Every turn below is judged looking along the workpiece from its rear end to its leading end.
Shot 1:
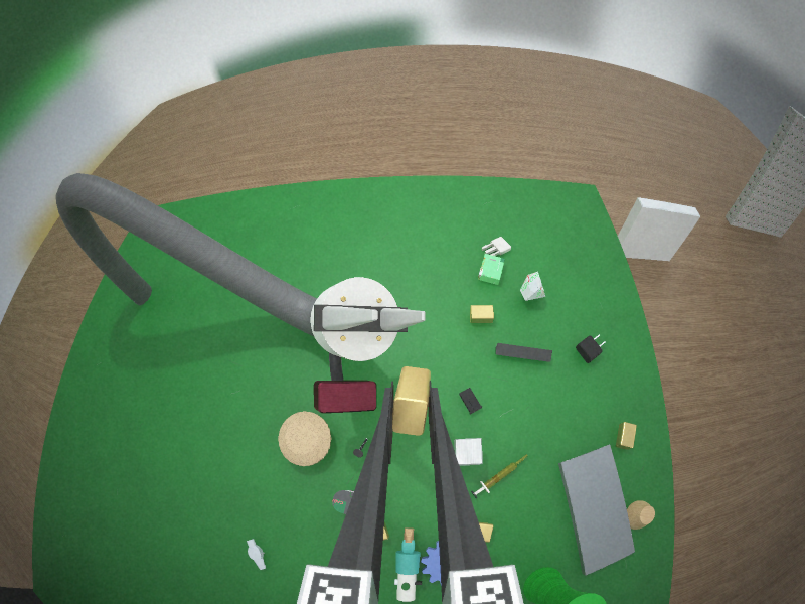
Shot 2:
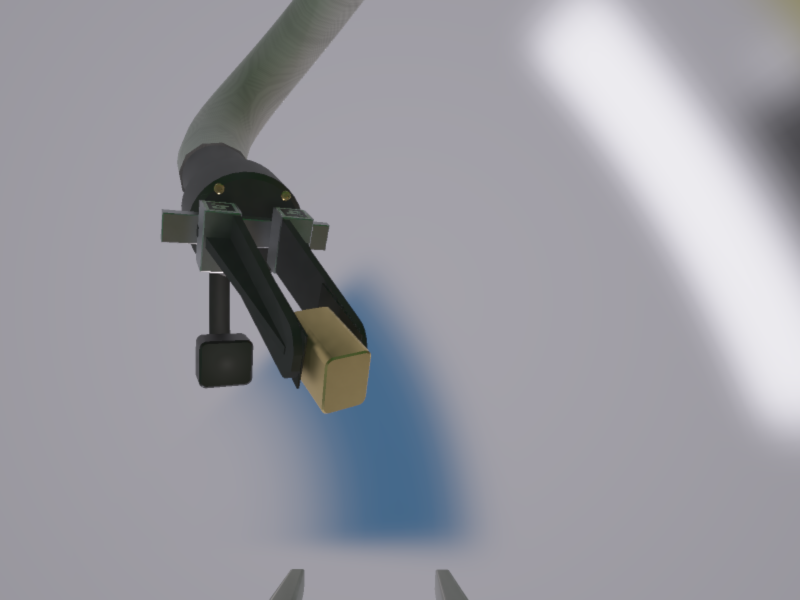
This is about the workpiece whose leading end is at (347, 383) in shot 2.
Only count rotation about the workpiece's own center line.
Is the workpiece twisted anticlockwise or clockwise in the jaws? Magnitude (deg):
6° clockwise

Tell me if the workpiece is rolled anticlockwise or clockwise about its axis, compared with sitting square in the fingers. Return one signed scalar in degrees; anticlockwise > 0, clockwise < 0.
-6
